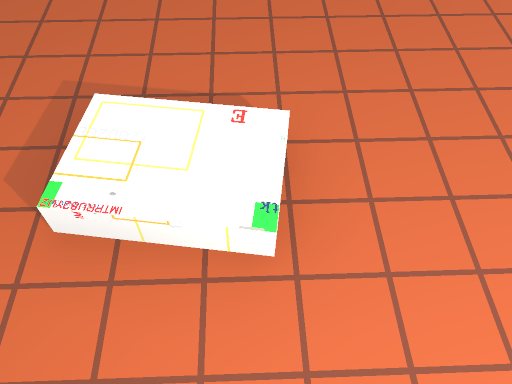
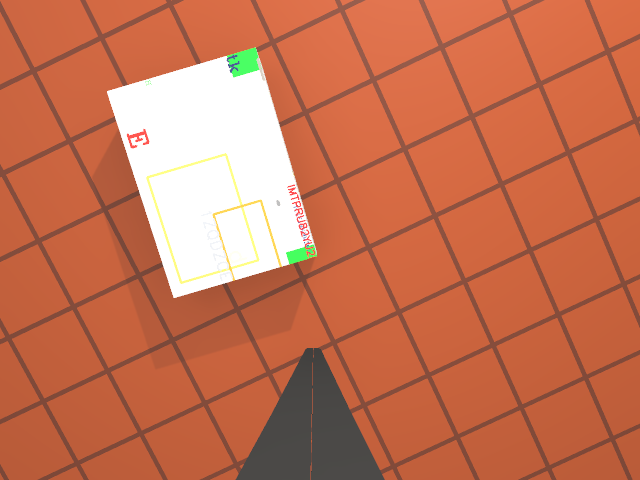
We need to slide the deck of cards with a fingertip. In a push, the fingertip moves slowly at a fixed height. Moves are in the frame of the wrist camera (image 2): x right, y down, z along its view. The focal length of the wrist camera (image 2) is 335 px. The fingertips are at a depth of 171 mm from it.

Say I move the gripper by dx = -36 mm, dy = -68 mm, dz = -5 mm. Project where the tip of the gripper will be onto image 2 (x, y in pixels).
(241, 217)

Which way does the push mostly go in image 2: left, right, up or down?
up

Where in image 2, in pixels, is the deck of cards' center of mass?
(219, 178)

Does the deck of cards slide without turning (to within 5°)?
Yes.

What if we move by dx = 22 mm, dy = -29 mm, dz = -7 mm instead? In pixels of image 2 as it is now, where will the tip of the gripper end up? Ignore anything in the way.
(357, 295)

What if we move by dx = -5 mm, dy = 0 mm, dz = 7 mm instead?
(304, 346)
